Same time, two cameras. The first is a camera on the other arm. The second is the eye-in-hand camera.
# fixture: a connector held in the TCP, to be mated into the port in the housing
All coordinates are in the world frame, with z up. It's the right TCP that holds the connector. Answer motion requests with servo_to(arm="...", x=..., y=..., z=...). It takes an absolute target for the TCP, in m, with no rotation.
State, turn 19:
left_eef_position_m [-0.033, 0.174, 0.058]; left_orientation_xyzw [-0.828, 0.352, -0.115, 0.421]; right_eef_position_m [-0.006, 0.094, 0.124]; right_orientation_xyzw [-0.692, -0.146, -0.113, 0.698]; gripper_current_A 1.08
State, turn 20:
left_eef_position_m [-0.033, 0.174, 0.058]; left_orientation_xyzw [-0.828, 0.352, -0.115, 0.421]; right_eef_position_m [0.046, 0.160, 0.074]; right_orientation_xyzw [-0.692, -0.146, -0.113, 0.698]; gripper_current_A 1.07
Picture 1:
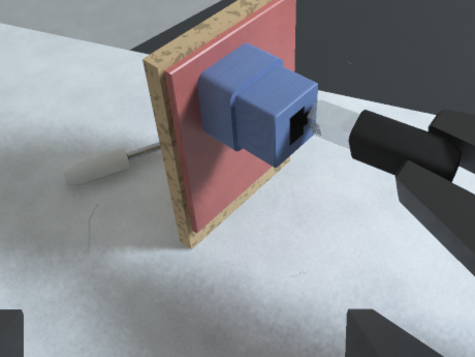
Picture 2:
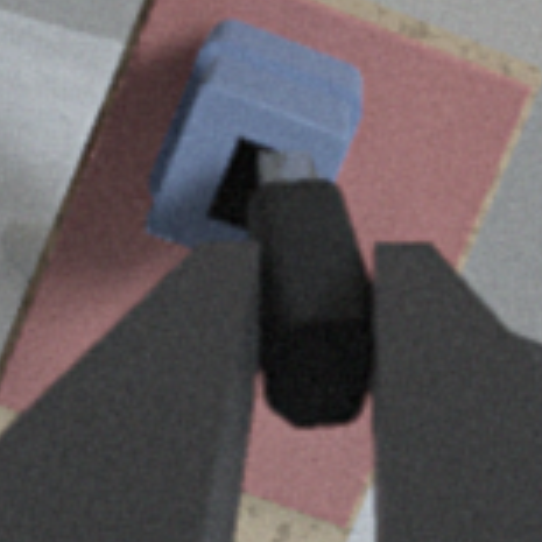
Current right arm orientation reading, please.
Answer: [-0.692, -0.146, -0.113, 0.698]
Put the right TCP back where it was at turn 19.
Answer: servo_to(arm="right", x=-0.006, y=0.094, z=0.124)
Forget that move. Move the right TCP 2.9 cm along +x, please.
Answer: servo_to(arm="right", x=0.075, y=0.160, z=0.074)
